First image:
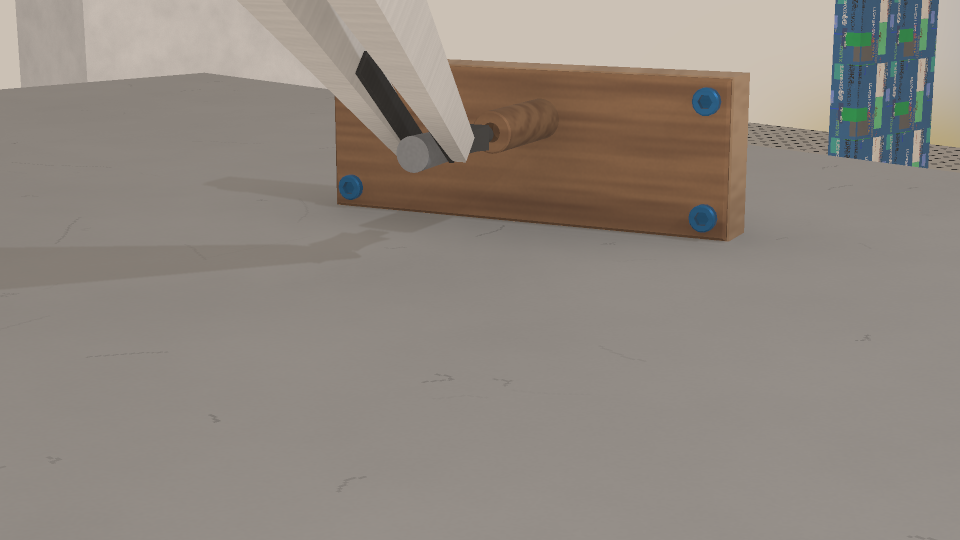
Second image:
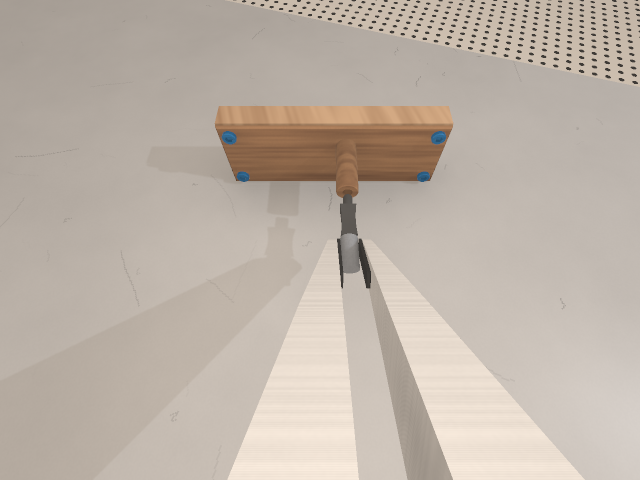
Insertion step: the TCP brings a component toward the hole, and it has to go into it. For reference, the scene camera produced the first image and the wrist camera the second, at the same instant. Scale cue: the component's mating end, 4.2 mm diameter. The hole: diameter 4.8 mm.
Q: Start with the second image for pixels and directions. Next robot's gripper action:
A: It's lined up and straight, so push it straight in.
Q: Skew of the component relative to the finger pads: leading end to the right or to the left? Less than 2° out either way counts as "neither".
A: neither
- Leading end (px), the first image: [486, 133]
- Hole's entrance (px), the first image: [490, 132]
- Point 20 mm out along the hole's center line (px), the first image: [451, 143]
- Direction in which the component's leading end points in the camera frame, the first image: [0.46, -0.20, 0.87]
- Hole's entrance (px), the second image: [347, 192]
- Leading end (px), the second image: [347, 196]
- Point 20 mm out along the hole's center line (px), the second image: [348, 230]
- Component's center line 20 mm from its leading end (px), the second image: [348, 234]
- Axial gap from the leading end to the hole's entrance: 2 mm
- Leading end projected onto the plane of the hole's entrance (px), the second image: [347, 192]
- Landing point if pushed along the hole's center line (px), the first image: [490, 132]
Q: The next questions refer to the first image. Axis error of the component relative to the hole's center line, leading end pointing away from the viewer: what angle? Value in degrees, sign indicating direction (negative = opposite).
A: 0
